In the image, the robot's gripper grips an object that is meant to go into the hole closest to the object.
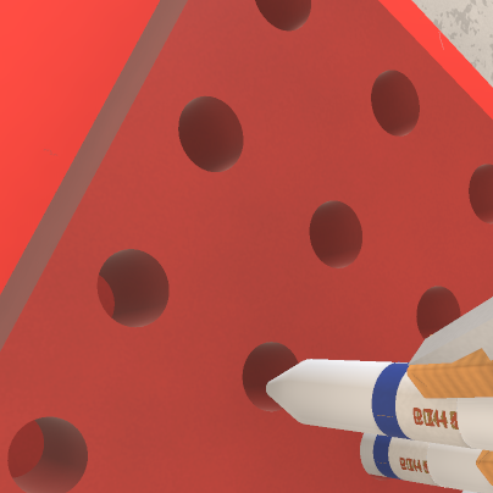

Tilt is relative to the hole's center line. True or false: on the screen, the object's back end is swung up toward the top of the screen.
False
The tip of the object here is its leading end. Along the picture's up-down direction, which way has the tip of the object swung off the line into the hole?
Upward
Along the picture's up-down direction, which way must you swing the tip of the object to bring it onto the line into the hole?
Downward
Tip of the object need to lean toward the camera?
No
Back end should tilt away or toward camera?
toward
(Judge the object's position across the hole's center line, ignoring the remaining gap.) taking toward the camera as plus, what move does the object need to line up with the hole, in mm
-2 mm
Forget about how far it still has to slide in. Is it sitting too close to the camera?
Yes
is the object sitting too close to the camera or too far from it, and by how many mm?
too close to the camera, 2 mm
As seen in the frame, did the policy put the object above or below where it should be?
Below
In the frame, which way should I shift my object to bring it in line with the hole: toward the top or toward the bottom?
top
